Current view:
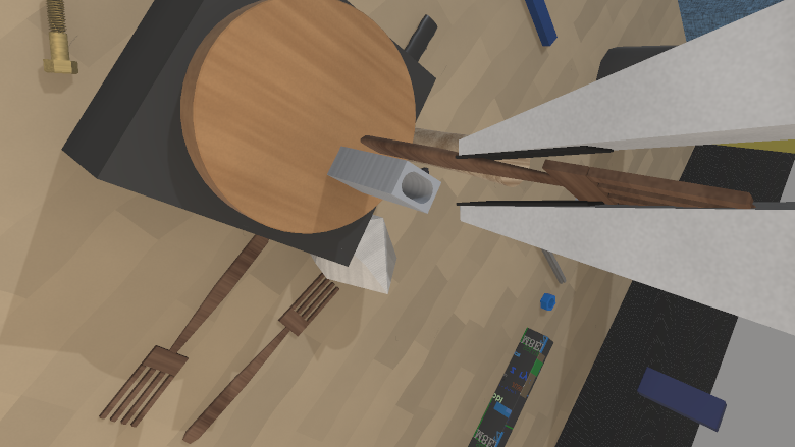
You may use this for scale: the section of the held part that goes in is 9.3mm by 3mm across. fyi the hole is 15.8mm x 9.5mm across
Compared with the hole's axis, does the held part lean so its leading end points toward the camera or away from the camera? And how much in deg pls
0°
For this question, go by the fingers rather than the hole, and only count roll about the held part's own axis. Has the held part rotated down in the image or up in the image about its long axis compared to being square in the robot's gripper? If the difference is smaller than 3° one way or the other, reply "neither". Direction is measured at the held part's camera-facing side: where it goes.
Up
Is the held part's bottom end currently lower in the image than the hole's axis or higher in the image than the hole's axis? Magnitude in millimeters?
Higher, 11 mm
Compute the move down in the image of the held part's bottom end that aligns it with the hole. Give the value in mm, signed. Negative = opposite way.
11
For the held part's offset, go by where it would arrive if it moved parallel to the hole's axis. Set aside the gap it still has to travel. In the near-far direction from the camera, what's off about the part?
It's too near the camera.
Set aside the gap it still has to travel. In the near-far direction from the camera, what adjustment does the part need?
Move it farther from the camera.
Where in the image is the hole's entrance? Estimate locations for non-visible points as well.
(417, 188)
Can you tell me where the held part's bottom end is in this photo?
(366, 143)
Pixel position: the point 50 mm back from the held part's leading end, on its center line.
(480, 165)
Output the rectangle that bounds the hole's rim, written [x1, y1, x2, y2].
[401, 171, 432, 203]
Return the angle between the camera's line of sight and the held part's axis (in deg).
34°
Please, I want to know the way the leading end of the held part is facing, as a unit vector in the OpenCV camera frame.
[-0.73, -0.17, 0.66]
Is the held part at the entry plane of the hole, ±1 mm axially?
No
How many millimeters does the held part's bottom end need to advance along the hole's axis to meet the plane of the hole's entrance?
3 mm
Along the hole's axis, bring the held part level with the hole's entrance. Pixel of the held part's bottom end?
(361, 142)
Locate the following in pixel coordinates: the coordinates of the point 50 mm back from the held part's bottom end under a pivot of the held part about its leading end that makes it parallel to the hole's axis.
(480, 165)
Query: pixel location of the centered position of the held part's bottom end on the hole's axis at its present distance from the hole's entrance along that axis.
(423, 189)
